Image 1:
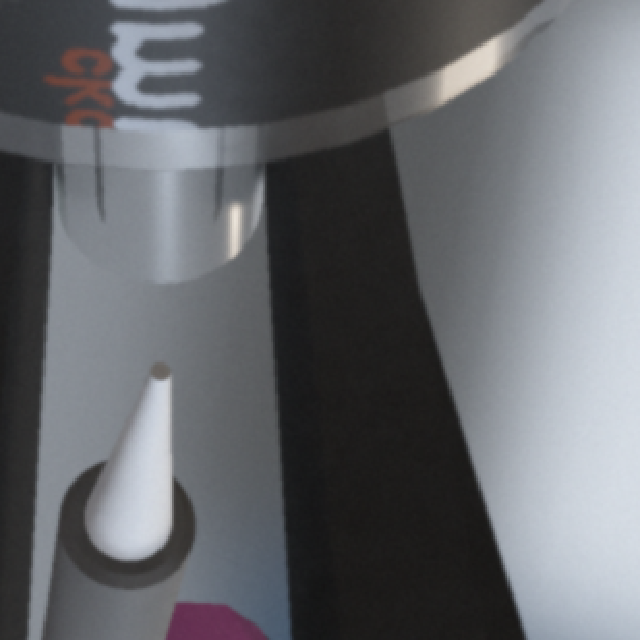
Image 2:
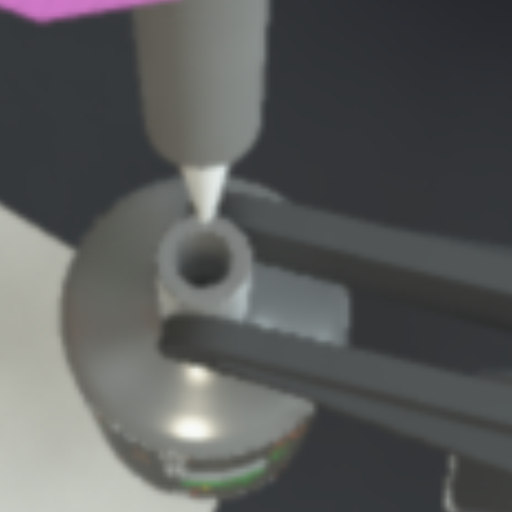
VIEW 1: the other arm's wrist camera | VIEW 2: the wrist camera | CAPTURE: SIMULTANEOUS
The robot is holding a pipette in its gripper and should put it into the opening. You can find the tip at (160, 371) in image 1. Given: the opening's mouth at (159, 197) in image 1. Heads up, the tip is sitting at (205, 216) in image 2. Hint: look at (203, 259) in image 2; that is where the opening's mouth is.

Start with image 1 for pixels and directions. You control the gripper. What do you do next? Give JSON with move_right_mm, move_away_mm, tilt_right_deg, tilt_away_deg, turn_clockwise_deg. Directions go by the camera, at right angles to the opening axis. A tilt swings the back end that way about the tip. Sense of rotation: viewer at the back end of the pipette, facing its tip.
{"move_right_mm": -0.1, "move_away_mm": 0.3, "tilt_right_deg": 6, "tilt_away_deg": -2, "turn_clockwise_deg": 0}
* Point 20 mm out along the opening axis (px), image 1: (159, 345)
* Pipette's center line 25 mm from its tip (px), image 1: (132, 500)
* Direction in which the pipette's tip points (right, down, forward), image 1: [0.10, -0.59, -0.80]
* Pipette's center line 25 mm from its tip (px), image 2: (203, 135)
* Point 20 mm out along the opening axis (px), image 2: (203, 223)
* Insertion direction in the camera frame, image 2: [0.02, 0.19, 0.98]
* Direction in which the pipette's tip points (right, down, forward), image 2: [0.03, 0.29, 0.96]
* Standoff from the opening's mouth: 23.6 mm
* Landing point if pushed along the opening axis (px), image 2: (205, 260)
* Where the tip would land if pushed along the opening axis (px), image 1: (160, 201)
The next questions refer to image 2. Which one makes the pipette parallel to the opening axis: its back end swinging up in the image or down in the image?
Down
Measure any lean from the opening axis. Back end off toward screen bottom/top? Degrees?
Toward screen top, 6°
